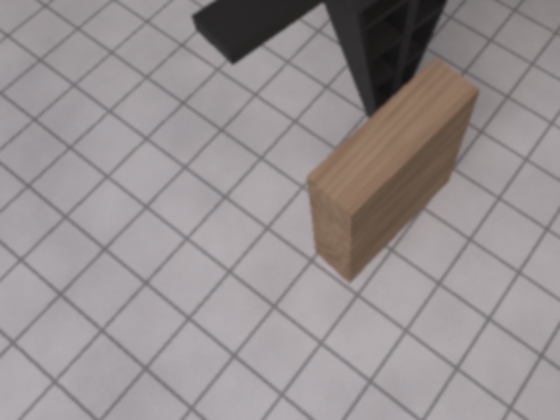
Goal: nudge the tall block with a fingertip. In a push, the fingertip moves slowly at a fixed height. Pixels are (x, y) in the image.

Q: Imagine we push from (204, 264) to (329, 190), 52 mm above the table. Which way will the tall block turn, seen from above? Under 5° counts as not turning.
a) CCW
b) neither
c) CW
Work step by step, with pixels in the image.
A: In the image, it goes mostly right.
The center of mass is at (389, 179). Projected to the push's height, it's at (392, 155).
The push's line passes through the center of mass.
Pushing right, through the center of mass, slides it with almost no turn.
Answer: b
